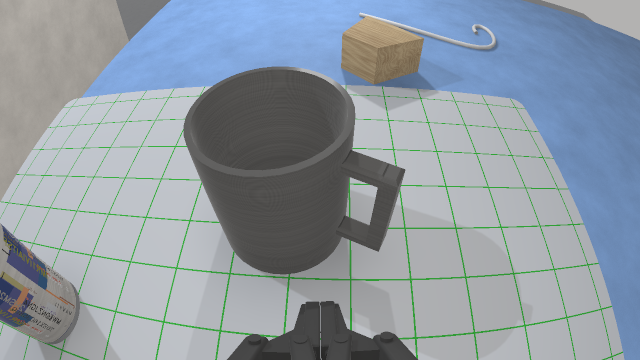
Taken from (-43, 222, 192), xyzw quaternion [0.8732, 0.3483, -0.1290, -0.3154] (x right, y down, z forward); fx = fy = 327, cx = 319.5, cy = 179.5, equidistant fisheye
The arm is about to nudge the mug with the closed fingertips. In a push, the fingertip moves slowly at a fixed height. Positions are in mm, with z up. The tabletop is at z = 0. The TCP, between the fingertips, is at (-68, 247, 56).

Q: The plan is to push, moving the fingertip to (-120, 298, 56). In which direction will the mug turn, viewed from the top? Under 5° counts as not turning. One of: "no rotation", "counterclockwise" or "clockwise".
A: counterclockwise

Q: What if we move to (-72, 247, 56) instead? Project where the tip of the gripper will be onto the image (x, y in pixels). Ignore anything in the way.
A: (313, 317)
